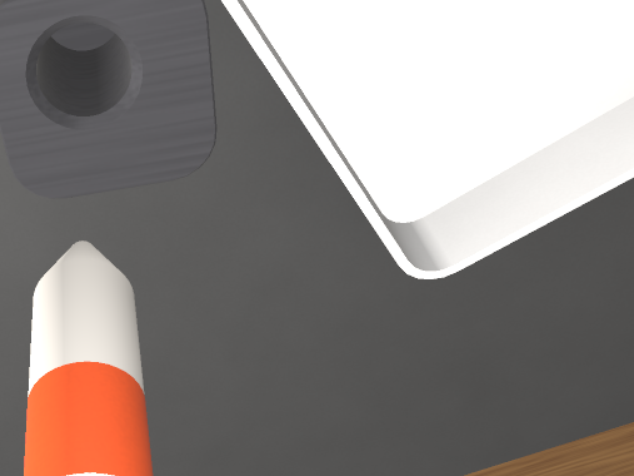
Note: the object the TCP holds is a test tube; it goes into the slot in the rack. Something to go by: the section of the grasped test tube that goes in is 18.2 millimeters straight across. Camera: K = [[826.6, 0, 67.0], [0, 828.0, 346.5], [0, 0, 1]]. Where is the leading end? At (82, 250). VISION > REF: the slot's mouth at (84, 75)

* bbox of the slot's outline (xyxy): [36, 26, 132, 120]
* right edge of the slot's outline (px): (132, 73)
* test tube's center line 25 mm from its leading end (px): (84, 331)
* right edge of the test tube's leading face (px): (94, 250)
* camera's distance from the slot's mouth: 17.3 cm
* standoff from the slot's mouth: 24.9 mm
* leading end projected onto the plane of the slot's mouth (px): (81, 187)
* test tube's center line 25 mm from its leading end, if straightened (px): (84, 331)
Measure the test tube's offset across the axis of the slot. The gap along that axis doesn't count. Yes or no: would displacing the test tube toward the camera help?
Yes
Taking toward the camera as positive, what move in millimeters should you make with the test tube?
24.9 mm
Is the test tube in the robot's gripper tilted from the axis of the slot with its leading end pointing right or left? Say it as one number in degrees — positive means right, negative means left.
0
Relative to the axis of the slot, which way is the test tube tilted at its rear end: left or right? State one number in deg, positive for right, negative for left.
0
